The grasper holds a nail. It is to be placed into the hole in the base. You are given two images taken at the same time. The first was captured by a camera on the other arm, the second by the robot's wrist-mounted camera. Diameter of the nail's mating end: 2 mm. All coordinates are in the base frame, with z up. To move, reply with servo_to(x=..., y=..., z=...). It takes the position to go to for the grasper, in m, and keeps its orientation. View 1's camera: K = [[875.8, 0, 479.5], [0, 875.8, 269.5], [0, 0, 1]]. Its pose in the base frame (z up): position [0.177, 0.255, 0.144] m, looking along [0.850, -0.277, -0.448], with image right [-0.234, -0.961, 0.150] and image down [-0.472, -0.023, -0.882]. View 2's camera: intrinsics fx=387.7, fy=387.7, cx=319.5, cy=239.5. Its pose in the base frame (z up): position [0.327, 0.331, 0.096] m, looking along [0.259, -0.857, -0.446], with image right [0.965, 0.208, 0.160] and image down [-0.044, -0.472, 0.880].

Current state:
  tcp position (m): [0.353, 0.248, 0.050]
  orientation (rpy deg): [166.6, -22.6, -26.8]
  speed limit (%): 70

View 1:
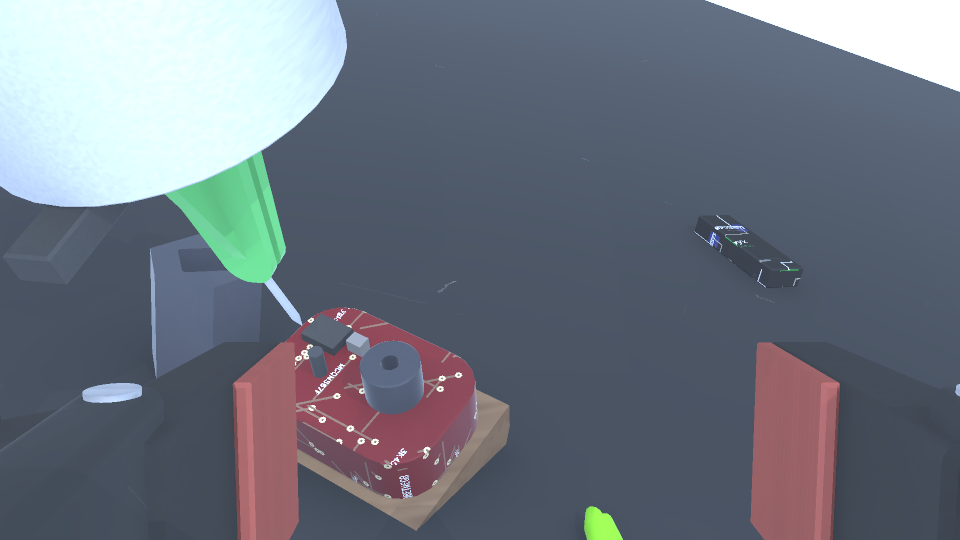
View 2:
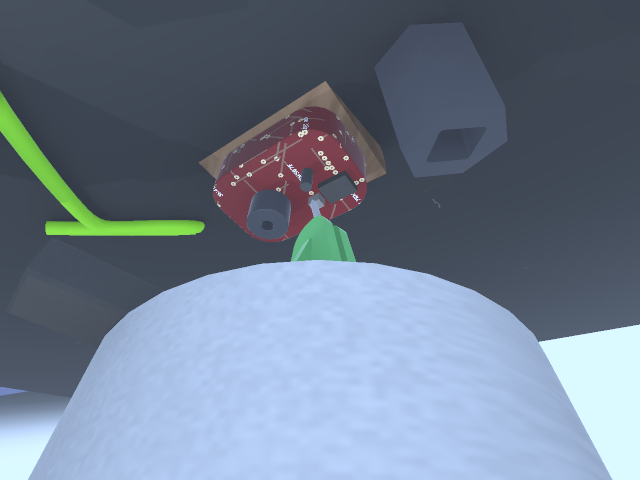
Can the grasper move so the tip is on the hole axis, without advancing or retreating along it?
servo_to(x=0.341, y=0.230, z=0.052)
